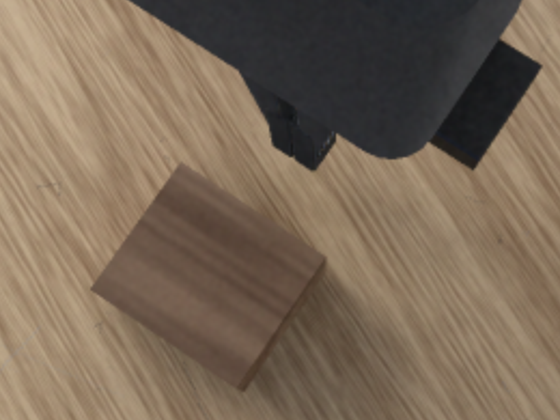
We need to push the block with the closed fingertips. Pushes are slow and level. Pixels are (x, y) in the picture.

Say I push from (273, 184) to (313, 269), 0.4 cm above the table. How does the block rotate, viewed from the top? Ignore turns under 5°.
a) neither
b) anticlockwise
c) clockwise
c
